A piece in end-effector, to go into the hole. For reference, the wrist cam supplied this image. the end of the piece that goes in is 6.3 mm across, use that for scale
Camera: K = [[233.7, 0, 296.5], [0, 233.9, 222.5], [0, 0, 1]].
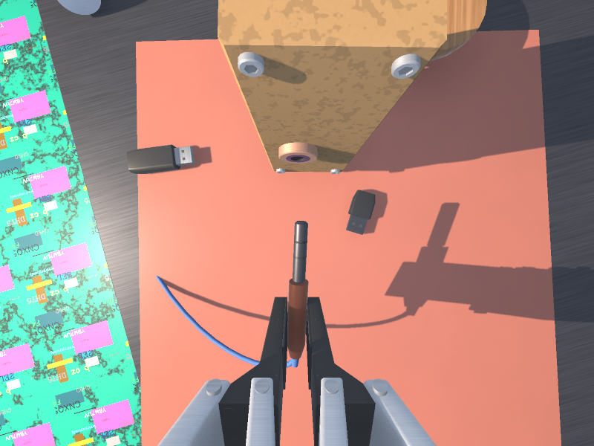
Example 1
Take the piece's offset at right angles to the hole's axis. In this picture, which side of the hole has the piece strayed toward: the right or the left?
It has strayed toward the right.
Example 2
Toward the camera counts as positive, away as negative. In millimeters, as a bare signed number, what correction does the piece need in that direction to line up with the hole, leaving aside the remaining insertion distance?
3
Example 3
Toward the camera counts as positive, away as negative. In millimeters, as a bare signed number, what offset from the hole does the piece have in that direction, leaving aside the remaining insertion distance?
-3
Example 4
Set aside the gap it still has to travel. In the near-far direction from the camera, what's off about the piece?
It's too far from the camera.
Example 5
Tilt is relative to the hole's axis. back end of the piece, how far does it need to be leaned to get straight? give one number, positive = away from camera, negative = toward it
-11°
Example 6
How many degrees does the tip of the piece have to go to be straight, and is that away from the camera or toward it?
11°, away from the camera
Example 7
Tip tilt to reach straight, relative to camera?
11° away from the camera.
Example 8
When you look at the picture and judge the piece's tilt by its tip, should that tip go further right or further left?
The tip should go further left.
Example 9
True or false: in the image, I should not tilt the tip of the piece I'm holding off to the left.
False
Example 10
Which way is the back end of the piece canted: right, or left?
It's canted left.
